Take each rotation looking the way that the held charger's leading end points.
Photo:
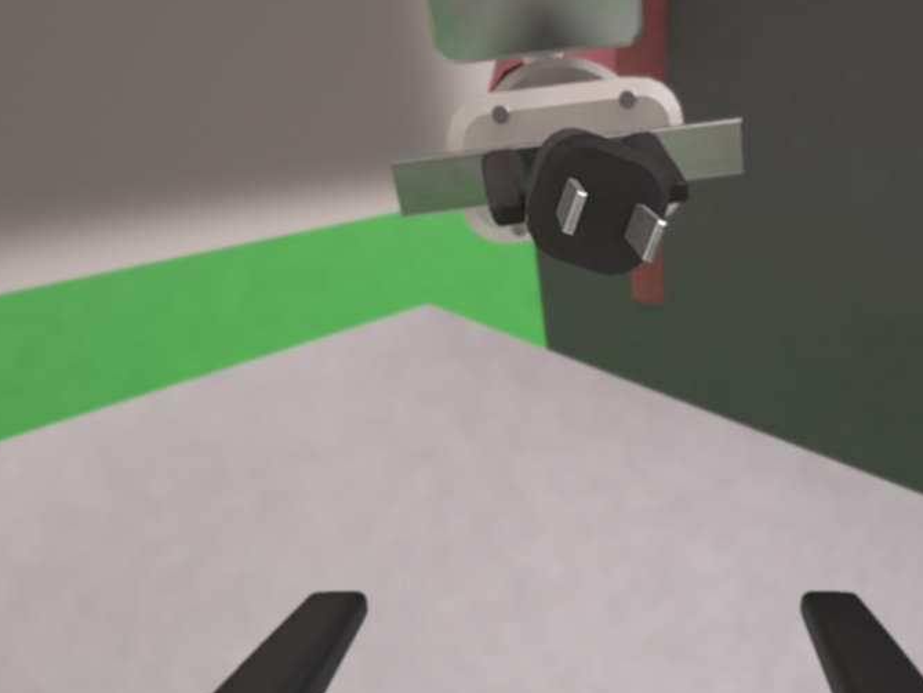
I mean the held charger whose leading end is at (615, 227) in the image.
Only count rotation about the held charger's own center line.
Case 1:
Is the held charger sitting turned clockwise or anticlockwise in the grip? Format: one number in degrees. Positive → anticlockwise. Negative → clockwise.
+27

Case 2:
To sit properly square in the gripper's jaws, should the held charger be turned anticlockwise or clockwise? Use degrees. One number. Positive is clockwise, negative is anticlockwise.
+27
